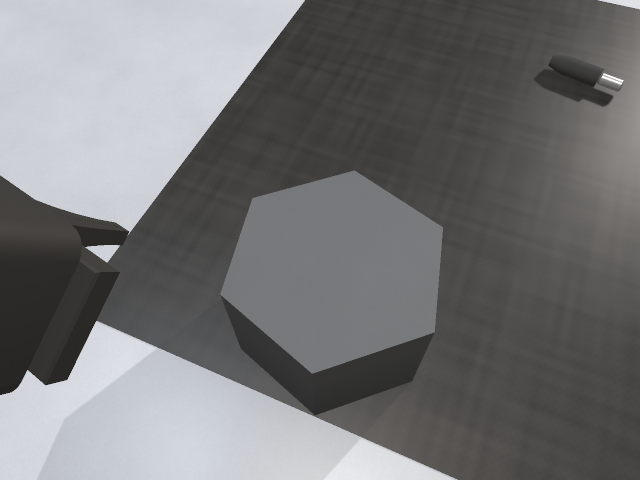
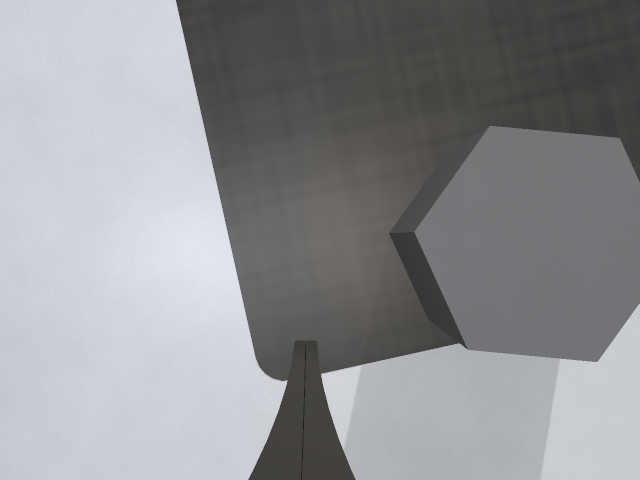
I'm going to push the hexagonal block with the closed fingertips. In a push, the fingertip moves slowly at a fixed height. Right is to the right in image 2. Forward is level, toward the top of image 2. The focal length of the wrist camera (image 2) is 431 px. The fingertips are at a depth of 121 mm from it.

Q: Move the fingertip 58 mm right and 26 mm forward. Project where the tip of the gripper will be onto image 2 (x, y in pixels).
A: [512, 252]

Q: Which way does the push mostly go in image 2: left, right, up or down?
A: right

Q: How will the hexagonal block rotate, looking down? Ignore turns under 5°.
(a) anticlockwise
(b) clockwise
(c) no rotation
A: c

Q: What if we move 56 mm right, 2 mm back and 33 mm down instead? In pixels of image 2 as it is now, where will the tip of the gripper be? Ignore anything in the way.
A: [466, 328]

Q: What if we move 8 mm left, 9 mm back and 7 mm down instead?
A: [279, 369]
